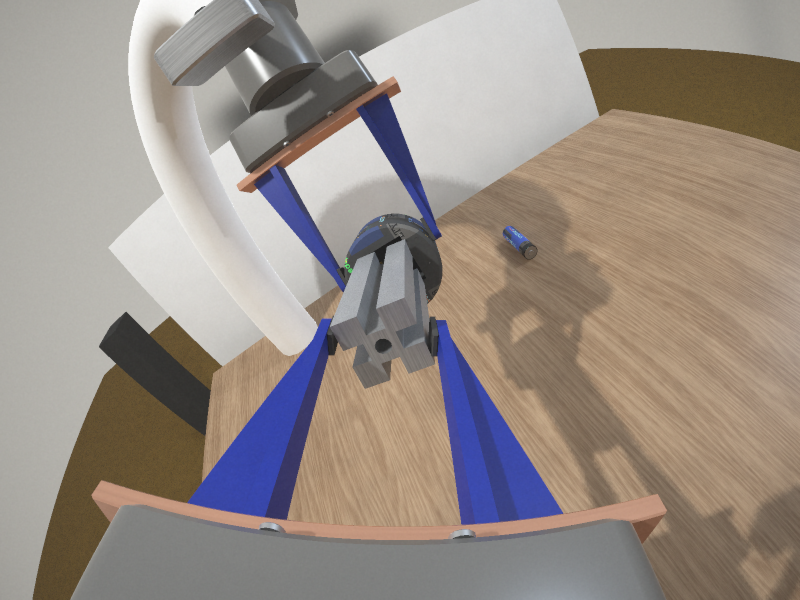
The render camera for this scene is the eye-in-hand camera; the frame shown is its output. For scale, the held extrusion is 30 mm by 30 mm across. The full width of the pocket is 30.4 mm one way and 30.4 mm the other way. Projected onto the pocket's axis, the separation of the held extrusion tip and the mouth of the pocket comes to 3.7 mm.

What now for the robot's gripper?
Roll the held extrusion 8° counterclockwise, as seen from its back end. Then guide it straight in.
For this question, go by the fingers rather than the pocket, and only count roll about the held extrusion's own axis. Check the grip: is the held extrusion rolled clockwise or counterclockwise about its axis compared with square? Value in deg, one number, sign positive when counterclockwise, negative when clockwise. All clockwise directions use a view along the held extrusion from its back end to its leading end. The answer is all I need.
24
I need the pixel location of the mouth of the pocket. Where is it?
[391, 270]
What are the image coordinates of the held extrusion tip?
[391, 271]
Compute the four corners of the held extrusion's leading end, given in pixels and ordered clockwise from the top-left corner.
[357, 259], [404, 239], [424, 284], [378, 302]
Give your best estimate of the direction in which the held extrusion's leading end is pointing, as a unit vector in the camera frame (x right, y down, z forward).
[0.01, -0.36, 0.93]
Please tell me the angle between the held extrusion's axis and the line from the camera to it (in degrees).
18
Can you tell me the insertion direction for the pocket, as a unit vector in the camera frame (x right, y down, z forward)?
[0.02, -0.35, 0.94]
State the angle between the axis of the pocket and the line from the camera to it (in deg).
17
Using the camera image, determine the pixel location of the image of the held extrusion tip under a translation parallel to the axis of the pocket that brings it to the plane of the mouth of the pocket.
[391, 270]
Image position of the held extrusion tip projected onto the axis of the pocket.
[391, 271]
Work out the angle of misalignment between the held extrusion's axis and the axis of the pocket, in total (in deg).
1
